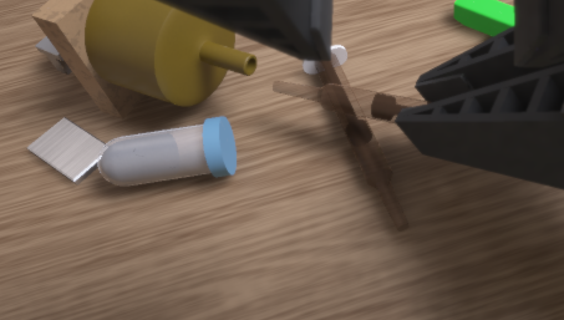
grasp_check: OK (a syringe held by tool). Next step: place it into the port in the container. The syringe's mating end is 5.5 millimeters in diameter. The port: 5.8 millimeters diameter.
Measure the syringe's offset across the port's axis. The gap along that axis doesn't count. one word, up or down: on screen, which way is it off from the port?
down

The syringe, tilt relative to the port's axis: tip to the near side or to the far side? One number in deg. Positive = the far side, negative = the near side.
2

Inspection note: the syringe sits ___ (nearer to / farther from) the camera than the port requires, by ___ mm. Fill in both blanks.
Farther from, 6.8 mm

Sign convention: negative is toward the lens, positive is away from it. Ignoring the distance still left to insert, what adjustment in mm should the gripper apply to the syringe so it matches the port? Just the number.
-6.8

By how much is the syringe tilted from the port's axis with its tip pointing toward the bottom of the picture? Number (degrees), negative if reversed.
5

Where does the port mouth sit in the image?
(251, 65)

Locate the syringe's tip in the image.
(275, 86)

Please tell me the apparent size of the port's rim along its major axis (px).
15 px

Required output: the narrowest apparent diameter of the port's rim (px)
9 px

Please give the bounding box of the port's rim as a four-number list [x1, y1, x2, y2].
[246, 58, 255, 72]

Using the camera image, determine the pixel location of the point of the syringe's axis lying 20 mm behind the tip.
(321, 95)

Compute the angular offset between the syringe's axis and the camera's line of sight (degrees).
58°

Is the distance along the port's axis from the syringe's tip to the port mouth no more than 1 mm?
no

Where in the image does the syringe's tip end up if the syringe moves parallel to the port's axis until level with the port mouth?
(256, 80)
